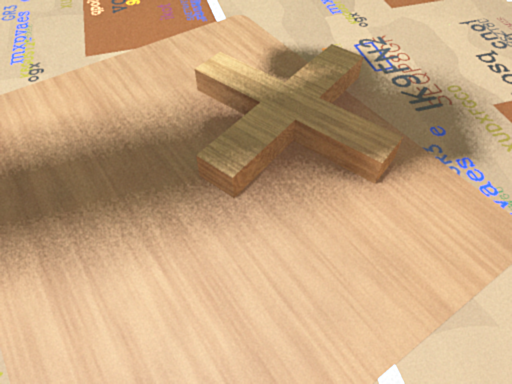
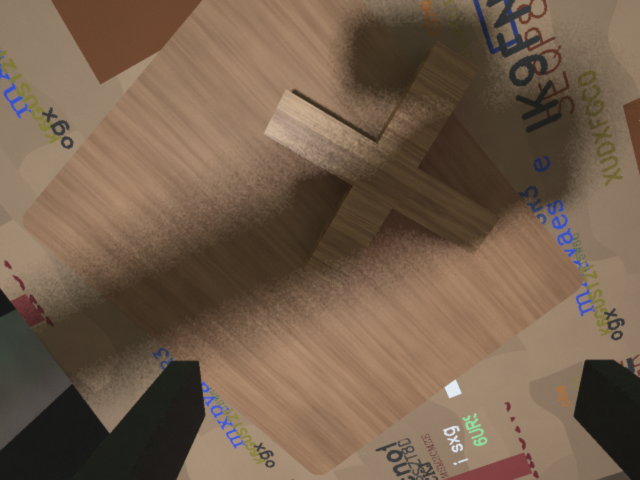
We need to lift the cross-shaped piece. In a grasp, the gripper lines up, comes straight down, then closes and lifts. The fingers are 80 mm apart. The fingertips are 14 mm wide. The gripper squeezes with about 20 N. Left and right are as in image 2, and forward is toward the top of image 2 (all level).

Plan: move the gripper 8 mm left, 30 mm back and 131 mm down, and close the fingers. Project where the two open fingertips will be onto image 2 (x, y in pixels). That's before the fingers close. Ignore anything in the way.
(268, 285) and (402, 284)

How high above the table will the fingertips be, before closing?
15 mm

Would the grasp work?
No

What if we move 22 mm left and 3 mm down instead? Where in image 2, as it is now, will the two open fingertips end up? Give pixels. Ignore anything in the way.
(107, 380) and (467, 379)

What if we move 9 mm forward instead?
(197, 350) and (586, 349)

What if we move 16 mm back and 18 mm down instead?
(229, 394) and (521, 394)

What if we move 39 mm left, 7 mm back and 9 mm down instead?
(60, 386) and (383, 386)
